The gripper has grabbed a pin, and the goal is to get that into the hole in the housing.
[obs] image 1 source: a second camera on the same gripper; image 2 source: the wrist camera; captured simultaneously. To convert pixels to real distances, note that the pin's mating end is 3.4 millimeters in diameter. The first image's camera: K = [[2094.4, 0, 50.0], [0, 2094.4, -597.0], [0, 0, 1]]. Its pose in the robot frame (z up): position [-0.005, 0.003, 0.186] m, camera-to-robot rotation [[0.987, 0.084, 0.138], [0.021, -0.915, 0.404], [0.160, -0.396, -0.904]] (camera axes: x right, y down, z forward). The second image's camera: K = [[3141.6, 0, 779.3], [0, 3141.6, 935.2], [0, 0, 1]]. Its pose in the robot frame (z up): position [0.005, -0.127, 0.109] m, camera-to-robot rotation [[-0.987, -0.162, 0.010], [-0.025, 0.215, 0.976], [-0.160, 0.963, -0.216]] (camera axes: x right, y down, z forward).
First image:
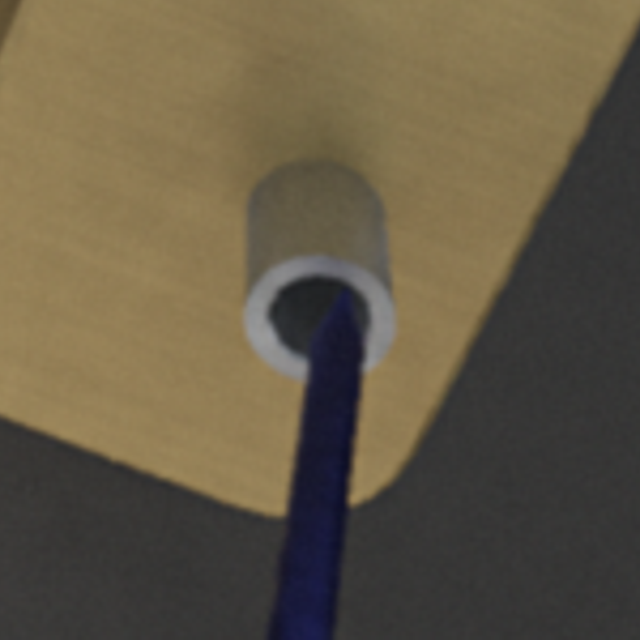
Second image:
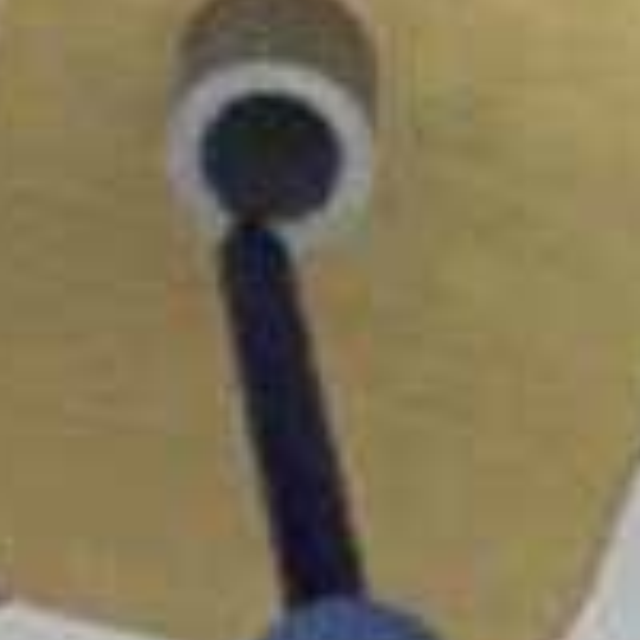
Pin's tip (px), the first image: (345,292)
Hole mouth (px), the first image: (320,320)
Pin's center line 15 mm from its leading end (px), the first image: (322,472)
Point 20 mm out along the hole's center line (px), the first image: (331,577)
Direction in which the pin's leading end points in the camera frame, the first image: [0.22, -0.26, 0.94]
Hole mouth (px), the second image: (271,160)
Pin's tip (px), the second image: (243,211)
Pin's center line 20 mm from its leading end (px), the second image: (288,422)
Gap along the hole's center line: 0.2 mm
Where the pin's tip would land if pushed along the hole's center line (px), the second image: (243,209)
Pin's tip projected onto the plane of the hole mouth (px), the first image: (345,290)
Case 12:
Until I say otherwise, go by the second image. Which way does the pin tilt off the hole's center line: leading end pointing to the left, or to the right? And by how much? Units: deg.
7° left
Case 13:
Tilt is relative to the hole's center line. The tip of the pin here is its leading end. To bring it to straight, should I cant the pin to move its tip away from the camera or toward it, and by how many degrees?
Tip toward the camera, 2°
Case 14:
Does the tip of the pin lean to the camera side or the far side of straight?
It leans to the far side, by 2°.
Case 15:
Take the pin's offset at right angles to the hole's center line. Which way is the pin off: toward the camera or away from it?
Away from the camera, 2.5 mm.
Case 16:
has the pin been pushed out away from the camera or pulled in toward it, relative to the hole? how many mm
pushed out away from the camera, 2.5 mm
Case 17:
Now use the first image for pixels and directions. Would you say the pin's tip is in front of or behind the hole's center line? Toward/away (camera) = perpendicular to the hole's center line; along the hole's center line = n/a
In front
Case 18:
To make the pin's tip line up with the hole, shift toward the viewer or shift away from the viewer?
Away
